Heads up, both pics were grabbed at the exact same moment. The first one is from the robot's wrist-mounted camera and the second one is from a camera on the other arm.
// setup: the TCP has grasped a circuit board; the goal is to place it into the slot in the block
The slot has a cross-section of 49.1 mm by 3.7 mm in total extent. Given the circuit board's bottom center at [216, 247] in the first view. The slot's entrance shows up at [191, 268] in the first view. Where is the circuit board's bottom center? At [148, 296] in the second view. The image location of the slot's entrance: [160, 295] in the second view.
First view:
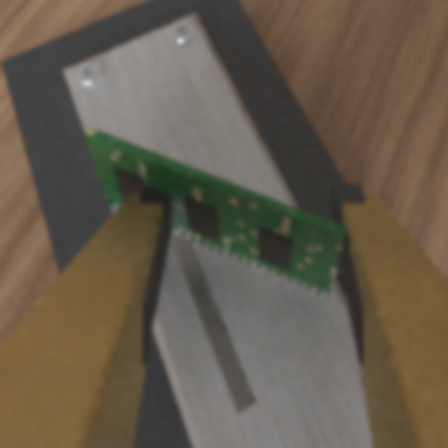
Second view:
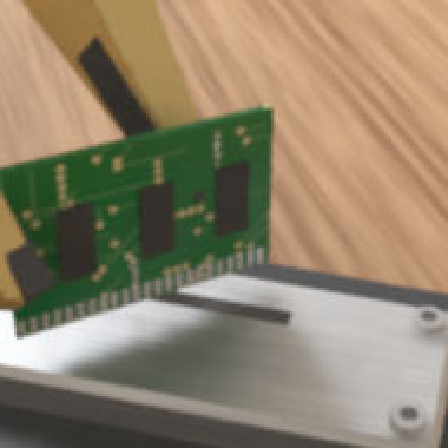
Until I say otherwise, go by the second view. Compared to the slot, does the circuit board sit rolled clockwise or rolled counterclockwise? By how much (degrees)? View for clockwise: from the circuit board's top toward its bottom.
Counterclockwise, 42°
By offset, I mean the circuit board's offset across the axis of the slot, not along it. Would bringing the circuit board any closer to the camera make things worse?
Yes
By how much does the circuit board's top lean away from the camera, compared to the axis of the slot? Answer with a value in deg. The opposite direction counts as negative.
0
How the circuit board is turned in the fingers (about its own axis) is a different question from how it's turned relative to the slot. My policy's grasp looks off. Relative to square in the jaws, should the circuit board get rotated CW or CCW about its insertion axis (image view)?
CCW
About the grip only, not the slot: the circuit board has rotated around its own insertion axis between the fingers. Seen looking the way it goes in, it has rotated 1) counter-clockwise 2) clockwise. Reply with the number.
2
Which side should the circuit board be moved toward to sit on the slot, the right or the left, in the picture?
right
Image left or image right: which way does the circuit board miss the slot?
Image left
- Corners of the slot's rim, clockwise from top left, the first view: [139, 160], [155, 153], [256, 402], [238, 414]
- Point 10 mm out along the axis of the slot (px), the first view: [188, 251]
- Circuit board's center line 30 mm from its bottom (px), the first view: [210, 186]
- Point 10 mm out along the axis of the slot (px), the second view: [158, 251]
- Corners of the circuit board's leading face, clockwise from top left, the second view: [16, 334], [263, 258], [267, 262], [19, 340]
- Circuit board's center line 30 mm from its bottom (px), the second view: [143, 154]
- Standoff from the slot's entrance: 4.1 mm
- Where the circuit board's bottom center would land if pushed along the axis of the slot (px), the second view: [149, 314]
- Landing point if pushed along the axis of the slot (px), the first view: [216, 254]
